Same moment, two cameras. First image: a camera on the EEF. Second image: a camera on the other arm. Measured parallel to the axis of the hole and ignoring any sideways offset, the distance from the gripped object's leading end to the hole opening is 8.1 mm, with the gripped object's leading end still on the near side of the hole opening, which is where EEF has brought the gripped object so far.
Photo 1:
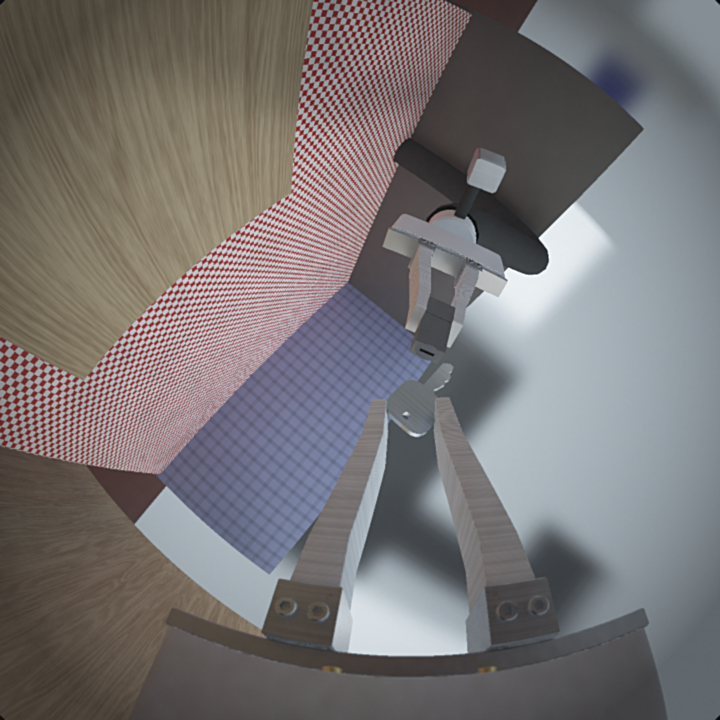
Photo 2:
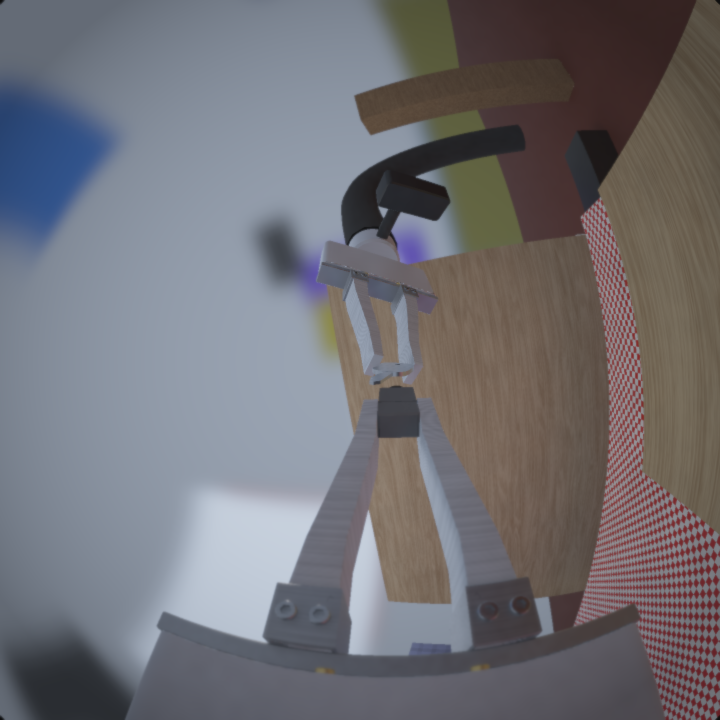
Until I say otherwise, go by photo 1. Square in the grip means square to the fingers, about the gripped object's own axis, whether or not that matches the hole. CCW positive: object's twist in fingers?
-21°
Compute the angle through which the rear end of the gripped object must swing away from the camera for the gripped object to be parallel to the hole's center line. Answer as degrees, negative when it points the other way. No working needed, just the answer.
6
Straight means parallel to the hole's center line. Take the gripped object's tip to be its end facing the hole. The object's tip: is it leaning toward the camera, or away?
away
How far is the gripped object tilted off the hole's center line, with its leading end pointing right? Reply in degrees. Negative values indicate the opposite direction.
21
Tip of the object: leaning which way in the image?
Right
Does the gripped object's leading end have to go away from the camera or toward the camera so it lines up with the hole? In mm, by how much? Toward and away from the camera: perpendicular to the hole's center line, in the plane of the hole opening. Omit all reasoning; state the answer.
away, 3.4 mm
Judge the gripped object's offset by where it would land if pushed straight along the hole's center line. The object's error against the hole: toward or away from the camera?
Toward
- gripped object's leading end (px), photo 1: (450, 366)
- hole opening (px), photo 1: (426, 352)
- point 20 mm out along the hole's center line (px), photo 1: (418, 378)
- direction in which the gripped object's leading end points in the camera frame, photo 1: [0.66, -0.55, 0.50]
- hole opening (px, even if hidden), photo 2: (396, 397)
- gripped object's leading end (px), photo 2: (371, 382)
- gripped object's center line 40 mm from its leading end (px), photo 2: (395, 367)
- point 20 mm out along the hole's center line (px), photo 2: (395, 388)
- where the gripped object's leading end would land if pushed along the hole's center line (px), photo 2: (370, 386)
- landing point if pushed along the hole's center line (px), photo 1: (453, 355)
